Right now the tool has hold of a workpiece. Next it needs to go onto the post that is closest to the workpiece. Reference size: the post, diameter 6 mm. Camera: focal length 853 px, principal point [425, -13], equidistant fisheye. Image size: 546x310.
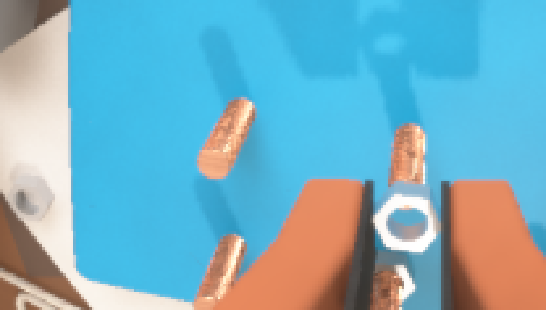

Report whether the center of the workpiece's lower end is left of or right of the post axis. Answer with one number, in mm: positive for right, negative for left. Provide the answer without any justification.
1
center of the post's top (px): [405, 194]
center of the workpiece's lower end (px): [408, 207]
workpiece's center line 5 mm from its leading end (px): [407, 223]
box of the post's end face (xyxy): [387, 179, 422, 209]
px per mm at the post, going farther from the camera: 5.2
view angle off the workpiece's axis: 30 deg
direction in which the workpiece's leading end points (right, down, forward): [0.01, -0.26, 0.96]
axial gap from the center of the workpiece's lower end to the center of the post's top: 4 mm
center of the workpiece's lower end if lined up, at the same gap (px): [404, 207]
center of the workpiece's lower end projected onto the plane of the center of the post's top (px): [409, 195]
